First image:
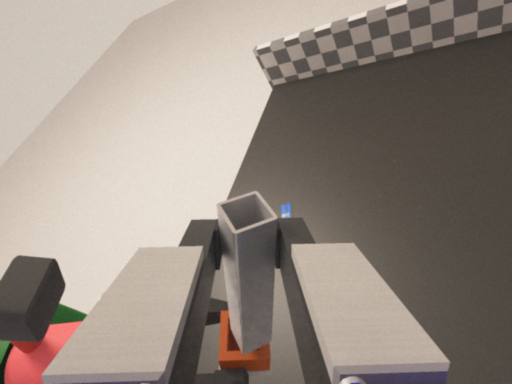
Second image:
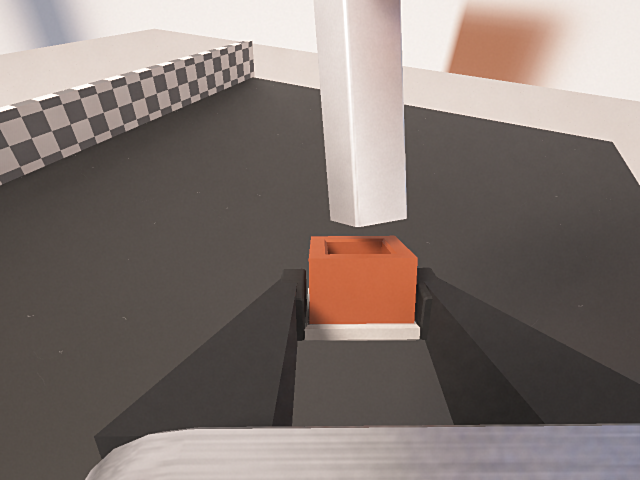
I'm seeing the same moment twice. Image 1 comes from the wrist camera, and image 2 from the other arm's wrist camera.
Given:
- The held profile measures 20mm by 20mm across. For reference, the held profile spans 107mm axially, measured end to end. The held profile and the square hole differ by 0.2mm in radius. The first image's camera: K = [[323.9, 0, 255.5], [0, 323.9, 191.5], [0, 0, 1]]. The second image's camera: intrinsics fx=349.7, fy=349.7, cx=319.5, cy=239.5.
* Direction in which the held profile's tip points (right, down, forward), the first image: [0.01, 0.77, 0.64]
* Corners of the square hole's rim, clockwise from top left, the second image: x=326, y=239, x=382, y=239, x=393, y=252, x=328, y=253

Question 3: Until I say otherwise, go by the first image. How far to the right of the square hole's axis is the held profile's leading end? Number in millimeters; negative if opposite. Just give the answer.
4.2

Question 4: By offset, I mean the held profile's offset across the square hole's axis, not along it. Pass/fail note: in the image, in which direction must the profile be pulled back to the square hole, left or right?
Left
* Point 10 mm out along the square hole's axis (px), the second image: x=357, y=216
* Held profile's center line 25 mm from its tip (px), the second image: x=363, y=145
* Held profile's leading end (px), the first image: x=250, y=334
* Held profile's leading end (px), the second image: x=367, y=219
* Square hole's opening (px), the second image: x=357, y=245
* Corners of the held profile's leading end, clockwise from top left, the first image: x=230, y=327, x=257, y=314, x=272, y=341, x=243, y=356
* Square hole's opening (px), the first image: x=244, y=333
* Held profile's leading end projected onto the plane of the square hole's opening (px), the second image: x=366, y=242
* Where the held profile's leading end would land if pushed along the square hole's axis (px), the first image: x=251, y=339

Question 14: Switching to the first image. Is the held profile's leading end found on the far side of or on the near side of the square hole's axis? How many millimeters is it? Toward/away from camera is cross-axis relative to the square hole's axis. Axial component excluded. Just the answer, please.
4.0 mm to the near side

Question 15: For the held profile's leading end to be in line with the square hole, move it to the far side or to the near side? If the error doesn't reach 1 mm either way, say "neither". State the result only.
Far side

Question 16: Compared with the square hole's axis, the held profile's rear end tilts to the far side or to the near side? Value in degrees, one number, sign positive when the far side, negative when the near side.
4

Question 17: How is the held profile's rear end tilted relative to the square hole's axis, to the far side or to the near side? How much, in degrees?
4° to the far side

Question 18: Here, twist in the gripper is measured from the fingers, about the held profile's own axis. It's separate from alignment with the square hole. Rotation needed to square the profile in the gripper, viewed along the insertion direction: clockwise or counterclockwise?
Clockwise

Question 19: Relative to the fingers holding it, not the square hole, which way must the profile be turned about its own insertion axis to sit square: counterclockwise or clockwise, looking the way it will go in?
Clockwise
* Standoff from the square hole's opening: 8.5 mm

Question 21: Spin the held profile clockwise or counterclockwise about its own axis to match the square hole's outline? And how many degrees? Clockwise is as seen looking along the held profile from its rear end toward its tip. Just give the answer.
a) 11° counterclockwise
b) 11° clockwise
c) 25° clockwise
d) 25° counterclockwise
c

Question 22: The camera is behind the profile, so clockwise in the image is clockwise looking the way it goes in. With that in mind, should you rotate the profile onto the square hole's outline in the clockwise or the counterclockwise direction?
Rotate it in the clockwise direction.
